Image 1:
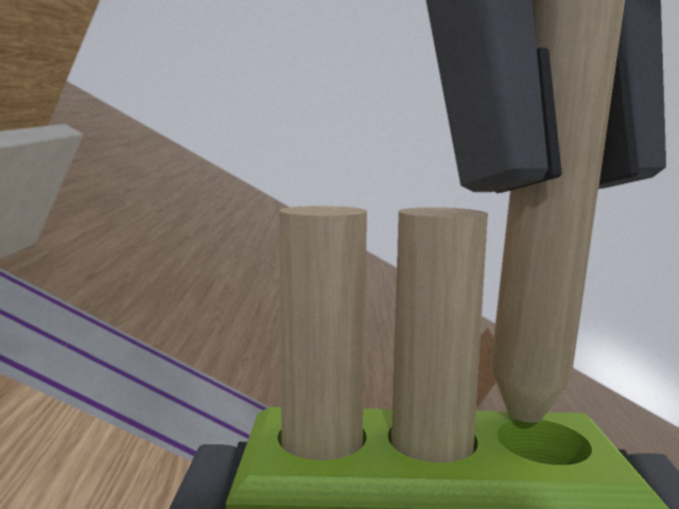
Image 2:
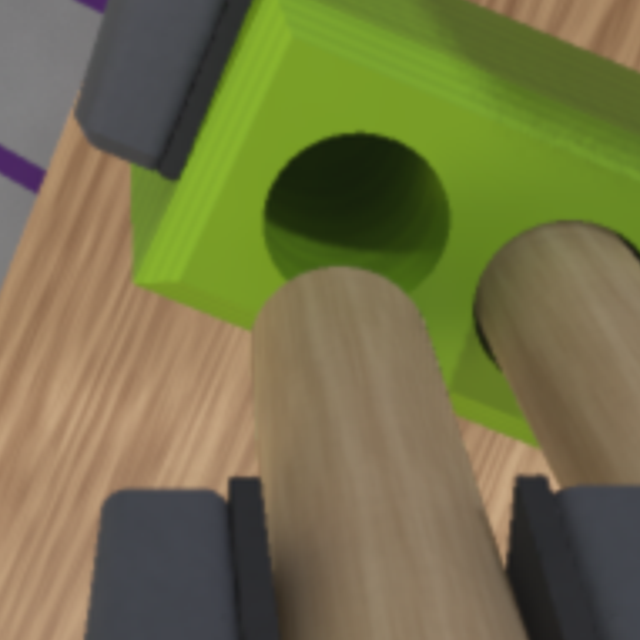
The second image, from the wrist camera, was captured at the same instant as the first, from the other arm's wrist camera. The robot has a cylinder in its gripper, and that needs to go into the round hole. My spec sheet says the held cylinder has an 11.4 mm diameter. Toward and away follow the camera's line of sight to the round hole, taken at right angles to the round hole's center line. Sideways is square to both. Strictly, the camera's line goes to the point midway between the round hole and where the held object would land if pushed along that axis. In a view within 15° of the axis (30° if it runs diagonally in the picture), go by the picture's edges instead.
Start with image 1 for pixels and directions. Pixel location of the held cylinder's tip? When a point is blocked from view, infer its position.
(524, 414)
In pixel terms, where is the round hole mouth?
(543, 440)
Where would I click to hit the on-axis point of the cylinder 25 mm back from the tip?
(545, 251)
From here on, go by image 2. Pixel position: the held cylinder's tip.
(330, 309)
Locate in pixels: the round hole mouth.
(356, 221)
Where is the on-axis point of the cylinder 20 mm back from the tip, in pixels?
(359, 451)
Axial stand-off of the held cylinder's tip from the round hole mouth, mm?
1 mm
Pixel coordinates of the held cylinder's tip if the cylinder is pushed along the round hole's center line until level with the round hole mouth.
(329, 304)
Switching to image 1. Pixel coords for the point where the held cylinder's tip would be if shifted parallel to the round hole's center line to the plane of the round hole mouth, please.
(524, 419)
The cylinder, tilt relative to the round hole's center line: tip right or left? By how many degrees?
2 degrees left
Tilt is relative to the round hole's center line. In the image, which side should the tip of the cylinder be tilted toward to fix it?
Right
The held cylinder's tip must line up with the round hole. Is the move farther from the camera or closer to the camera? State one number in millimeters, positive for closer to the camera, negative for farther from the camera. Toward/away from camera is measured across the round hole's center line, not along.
5
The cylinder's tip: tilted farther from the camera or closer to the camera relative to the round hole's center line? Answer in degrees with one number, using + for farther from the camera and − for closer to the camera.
-1
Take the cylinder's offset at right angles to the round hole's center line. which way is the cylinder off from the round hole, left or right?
left
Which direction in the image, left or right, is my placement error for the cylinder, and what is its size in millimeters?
Left, 3 mm
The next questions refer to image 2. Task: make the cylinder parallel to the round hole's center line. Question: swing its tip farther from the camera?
No
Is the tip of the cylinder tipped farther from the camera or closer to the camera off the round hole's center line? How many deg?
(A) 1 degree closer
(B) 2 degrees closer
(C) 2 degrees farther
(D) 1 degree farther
C
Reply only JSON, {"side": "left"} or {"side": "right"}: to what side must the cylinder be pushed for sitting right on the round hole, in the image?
{"side": "right"}
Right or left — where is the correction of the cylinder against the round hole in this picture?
Right
